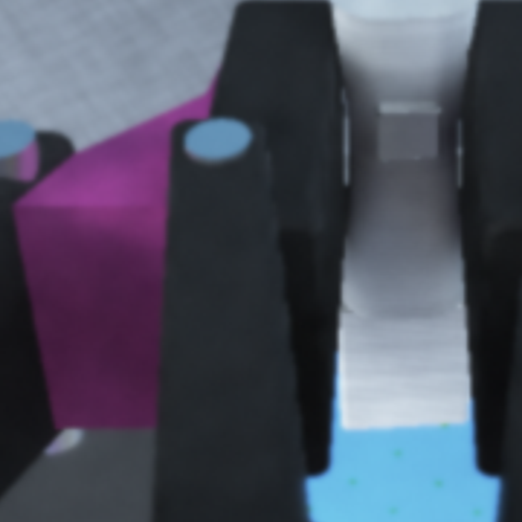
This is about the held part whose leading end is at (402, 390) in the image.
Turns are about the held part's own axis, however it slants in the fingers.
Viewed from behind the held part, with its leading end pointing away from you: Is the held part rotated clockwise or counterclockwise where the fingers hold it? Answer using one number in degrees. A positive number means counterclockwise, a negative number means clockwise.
4
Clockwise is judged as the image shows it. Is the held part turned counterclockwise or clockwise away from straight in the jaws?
counterclockwise
